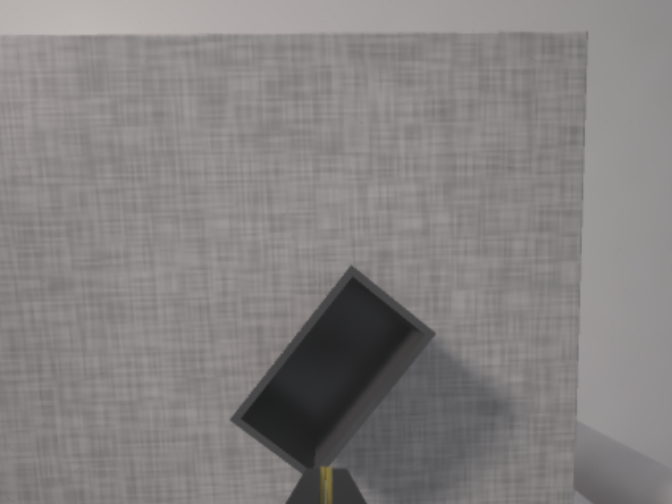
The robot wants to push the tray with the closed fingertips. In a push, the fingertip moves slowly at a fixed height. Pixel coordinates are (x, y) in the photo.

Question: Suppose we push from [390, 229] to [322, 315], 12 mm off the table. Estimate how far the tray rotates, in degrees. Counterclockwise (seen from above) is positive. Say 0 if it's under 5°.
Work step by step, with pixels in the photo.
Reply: In the photo, it goes mostly down.
The center of mass is at [332, 366].
The push's line passes left of the center of mass.
Pushing down, left of the center of mass, turns it counterclockwise.
Answer: 24
